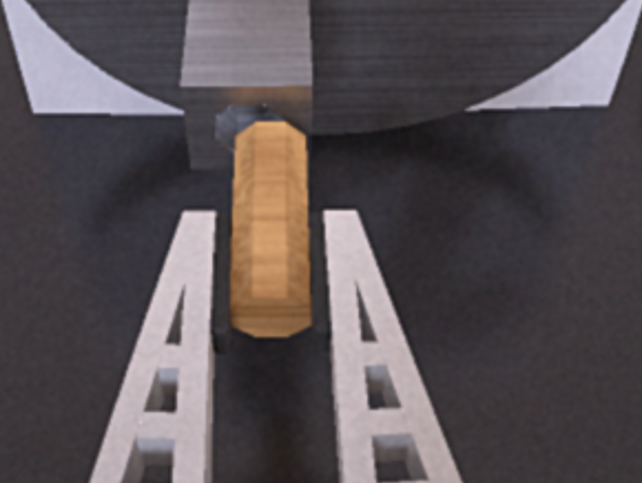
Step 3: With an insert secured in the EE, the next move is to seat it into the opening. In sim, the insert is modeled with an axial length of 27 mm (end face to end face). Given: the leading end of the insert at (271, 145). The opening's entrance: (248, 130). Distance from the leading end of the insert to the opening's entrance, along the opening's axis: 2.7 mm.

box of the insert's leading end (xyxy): [236, 122, 305, 166]
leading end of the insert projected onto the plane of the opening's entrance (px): (270, 130)
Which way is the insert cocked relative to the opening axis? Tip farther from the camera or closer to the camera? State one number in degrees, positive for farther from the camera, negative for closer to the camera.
0
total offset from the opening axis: 3.1 mm
